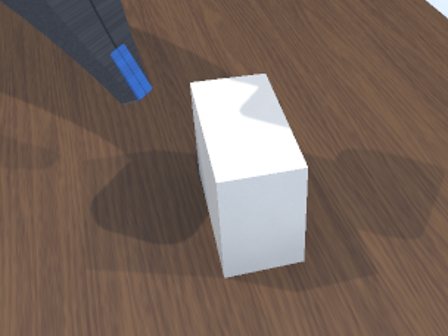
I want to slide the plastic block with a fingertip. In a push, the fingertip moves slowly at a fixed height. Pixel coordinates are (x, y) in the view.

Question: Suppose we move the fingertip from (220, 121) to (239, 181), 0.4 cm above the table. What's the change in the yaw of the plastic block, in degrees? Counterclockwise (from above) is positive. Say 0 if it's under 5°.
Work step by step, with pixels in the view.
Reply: In the view, it goes mostly down.
The center of mass is at (246, 170). Projected to the push's height, it's at (247, 207).
The push's line passes through the center of mass.
Pushing down, through the center of mass, slides it with almost no turn.
Answer: 0
